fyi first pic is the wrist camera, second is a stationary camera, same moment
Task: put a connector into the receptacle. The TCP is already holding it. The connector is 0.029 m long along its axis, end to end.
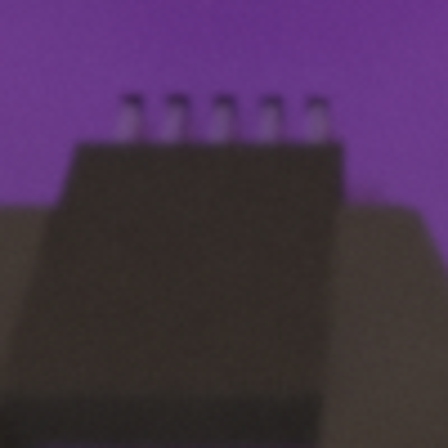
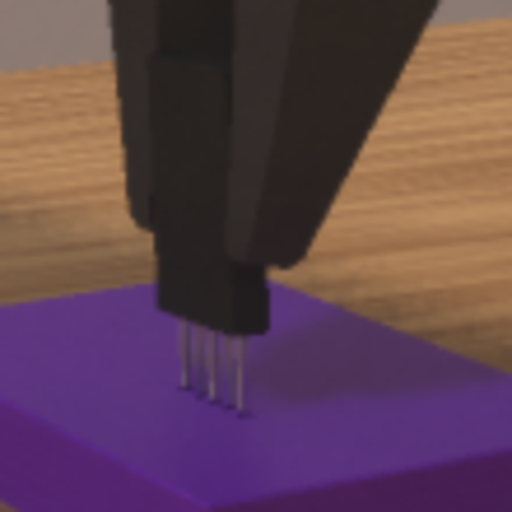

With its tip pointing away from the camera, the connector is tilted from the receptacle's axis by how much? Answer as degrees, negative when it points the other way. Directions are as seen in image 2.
-2.0

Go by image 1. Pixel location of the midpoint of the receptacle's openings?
[225, 107]

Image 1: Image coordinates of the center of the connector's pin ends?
[224, 110]

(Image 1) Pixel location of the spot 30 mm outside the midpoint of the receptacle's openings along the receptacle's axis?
[134, 424]

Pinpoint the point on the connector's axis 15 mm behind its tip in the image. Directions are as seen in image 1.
[195, 252]

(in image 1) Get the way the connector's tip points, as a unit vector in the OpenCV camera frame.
[0.00, -0.47, 0.89]

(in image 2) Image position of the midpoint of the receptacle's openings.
[215, 401]

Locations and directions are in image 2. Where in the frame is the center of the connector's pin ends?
[215, 397]

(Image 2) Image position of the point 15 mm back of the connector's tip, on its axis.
[209, 225]

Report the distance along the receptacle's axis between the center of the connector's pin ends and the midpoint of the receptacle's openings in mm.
0 mm

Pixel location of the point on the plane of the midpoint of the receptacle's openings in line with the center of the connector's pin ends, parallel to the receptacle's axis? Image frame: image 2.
[215, 401]

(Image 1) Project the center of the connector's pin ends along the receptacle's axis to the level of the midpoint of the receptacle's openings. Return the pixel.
[225, 107]
